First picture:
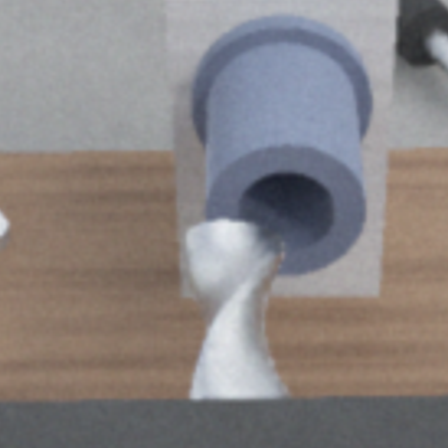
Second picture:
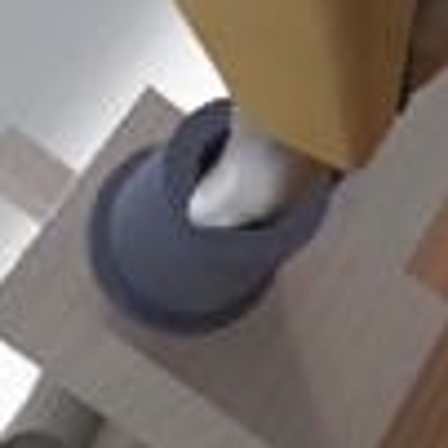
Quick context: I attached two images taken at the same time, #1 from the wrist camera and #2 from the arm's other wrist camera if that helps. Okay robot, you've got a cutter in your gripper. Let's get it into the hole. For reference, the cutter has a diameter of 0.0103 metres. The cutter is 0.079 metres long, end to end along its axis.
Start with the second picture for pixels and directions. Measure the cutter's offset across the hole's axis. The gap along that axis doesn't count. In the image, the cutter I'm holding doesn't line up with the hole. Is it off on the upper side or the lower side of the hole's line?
lower
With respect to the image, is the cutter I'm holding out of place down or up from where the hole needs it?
down
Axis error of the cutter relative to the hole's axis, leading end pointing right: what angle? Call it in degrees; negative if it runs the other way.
-1
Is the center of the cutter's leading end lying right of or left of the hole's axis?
Left
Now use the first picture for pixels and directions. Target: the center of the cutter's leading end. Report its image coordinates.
[235, 240]
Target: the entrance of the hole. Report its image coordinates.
[285, 213]
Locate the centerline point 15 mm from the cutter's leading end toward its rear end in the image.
[241, 333]
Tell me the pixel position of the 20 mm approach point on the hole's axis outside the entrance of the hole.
[290, 333]
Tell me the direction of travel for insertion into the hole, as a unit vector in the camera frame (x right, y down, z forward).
[-0.01, -0.69, 0.73]
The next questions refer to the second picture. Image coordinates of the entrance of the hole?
[248, 177]
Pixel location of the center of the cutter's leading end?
[228, 188]
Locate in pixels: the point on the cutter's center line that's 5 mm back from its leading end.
[246, 170]
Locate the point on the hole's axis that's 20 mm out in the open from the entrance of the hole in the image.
[320, 110]
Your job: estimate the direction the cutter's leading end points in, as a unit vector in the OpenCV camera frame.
[-0.40, 0.39, 0.83]
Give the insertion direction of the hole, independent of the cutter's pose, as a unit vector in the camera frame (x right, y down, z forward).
[-0.39, 0.36, 0.85]
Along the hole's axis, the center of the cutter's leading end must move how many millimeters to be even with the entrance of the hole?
6.9 mm
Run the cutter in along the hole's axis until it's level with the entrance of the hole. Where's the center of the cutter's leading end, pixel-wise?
[206, 209]
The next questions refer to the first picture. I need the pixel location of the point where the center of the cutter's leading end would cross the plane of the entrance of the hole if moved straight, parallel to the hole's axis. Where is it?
[235, 201]
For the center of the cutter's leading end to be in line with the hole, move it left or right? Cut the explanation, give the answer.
Right
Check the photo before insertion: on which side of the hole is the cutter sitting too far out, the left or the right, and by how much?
The left, 5.4 mm
